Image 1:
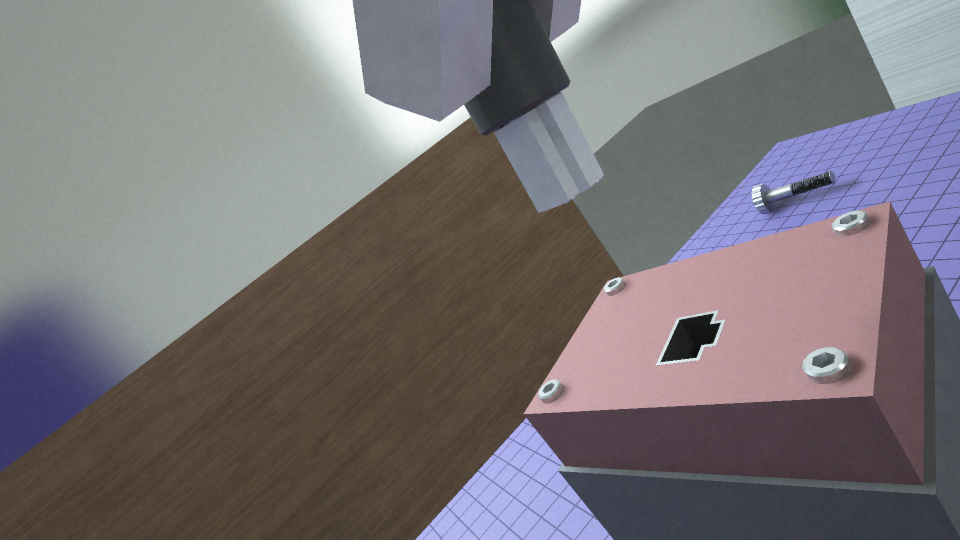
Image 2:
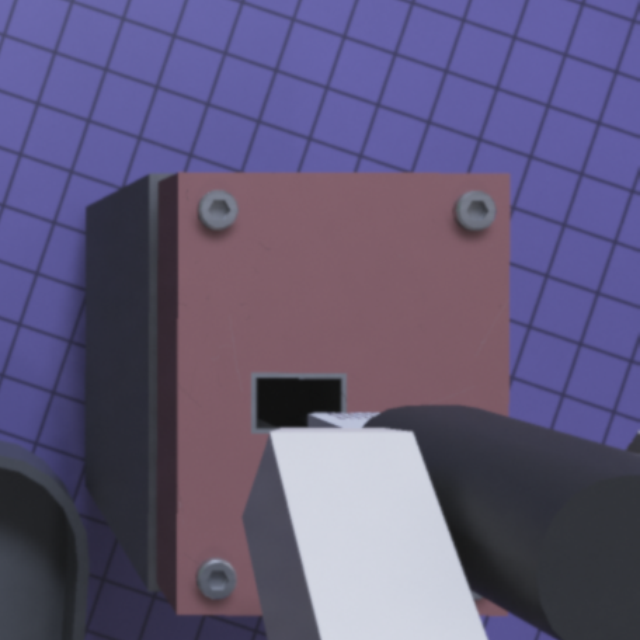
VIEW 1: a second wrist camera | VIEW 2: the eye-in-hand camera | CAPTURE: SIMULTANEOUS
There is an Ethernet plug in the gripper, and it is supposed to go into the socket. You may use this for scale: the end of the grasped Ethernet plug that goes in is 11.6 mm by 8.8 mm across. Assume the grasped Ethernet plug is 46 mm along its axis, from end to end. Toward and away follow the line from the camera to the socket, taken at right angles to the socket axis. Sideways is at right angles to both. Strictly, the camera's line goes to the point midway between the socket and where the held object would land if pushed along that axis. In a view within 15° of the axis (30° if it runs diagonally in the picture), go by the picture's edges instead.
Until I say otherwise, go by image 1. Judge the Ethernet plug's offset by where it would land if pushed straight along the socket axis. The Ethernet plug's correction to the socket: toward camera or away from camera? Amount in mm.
Away from camera, 4 mm.

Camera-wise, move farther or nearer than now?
Farther

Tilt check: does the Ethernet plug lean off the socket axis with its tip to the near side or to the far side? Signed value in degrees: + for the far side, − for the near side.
-3.3

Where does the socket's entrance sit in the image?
(687, 337)

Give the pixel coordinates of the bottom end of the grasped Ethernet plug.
(571, 193)

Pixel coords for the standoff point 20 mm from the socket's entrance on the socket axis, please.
(632, 254)

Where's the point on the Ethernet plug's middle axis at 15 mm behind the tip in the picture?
(527, 111)

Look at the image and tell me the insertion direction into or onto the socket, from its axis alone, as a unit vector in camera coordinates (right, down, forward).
[0.59, 0.77, 0.24]

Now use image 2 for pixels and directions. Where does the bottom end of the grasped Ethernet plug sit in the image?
(356, 442)

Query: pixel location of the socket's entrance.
(298, 403)

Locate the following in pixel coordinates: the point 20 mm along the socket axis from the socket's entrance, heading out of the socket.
(348, 421)

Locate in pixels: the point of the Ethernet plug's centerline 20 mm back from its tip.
(455, 483)

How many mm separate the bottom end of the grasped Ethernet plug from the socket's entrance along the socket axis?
36 mm

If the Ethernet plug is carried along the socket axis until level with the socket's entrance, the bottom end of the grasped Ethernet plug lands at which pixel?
(265, 403)

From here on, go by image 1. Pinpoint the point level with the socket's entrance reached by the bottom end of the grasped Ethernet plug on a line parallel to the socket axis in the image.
(680, 355)

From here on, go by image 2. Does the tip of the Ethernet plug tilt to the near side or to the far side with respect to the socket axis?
Near side
